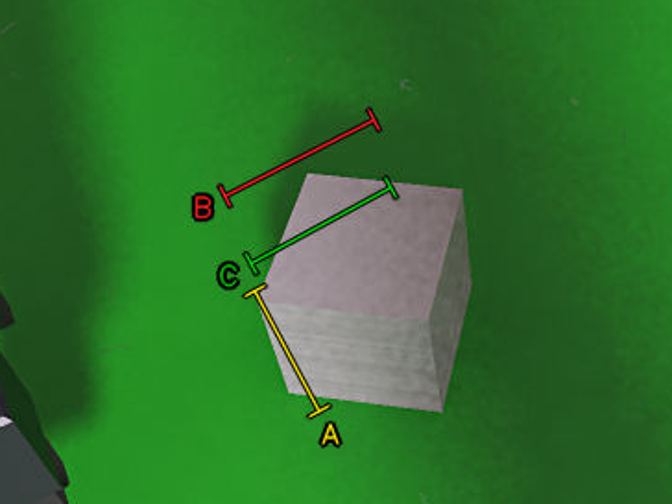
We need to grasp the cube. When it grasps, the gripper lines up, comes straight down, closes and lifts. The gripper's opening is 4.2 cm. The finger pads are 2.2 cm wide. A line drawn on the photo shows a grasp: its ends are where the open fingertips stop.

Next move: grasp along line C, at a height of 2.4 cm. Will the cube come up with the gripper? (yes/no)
no
